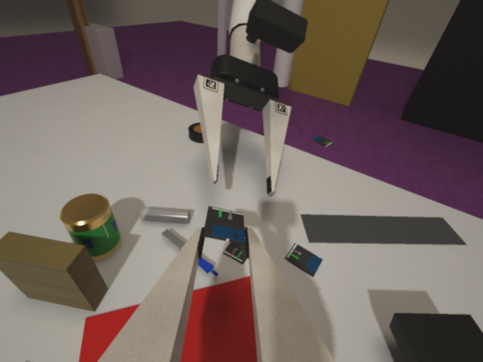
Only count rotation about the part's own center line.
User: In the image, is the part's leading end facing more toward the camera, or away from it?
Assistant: Away

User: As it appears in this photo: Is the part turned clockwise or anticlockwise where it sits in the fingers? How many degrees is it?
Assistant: Clockwise, 14°
